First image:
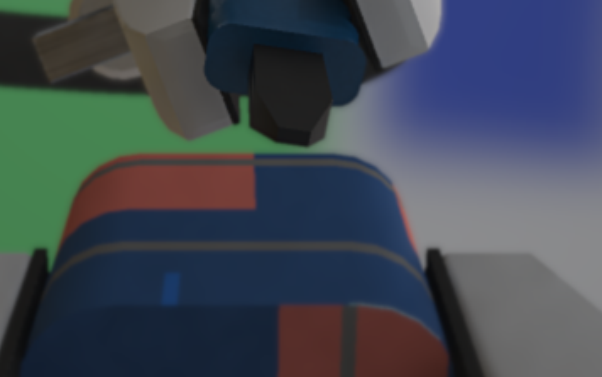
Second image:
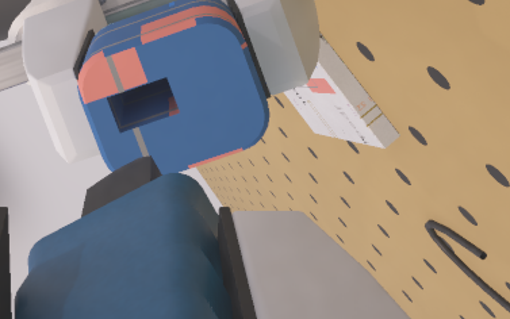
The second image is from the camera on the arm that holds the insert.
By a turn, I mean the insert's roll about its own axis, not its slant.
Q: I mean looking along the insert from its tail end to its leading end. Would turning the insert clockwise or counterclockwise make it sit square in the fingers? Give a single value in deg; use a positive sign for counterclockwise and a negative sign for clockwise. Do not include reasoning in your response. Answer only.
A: -30
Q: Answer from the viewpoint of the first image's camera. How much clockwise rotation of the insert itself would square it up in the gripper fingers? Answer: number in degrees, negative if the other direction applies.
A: -30
